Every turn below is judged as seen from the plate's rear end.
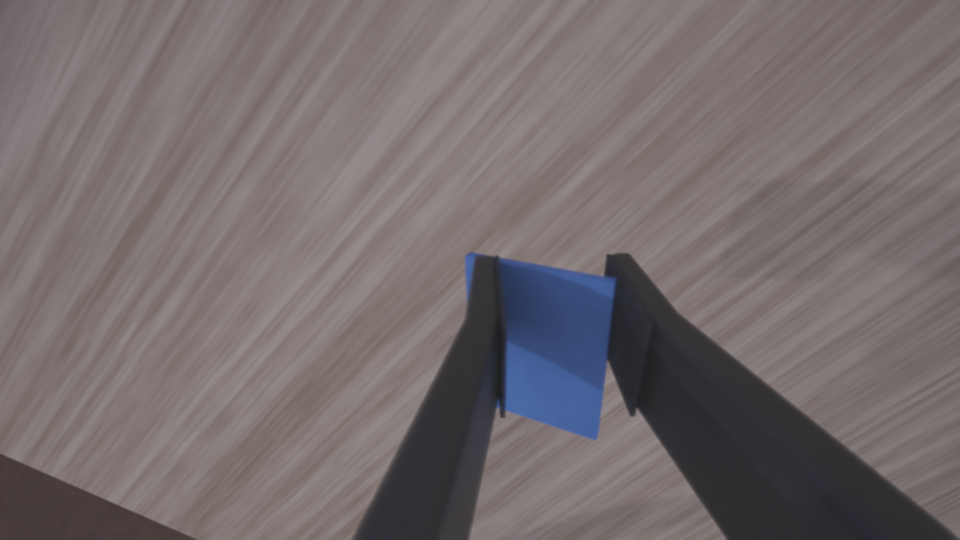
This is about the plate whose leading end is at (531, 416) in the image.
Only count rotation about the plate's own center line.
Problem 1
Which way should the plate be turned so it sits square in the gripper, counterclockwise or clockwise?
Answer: counterclockwise
